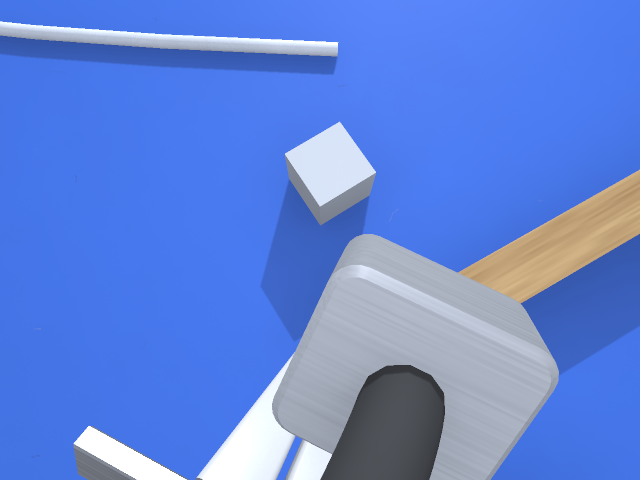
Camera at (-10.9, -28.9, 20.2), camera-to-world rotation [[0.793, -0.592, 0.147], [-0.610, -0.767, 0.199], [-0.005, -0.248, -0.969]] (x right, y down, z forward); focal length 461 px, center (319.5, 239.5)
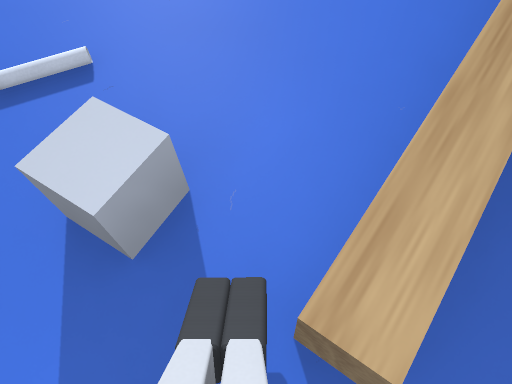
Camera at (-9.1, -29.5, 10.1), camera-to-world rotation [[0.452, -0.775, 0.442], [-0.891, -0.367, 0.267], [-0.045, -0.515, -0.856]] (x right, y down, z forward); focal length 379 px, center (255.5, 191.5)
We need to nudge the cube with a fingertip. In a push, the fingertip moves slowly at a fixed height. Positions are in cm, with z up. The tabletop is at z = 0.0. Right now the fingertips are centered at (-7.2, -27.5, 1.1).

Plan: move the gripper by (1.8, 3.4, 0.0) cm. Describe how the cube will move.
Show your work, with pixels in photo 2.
The push goes from (231, 293) to (159, 183).
In photo 2, it goes mostly up.
The center of mass is at (112, 179). Projected to the push's height, it's at (116, 184).
The push's line passes right of the center of mass.
Pushing up, right of the center of mass, turns it counterclockwise.
Answer: It slides, and turns counterclockwise by about 15° (seen from above).

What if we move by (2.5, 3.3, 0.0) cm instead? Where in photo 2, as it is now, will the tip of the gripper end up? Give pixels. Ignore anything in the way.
(173, 166)

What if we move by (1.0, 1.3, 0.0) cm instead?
(205, 235)

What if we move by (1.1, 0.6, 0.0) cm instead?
(232, 246)

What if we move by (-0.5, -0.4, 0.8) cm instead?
(232, 313)

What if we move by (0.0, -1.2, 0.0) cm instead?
(278, 316)

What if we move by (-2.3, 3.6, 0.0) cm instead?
(53, 312)
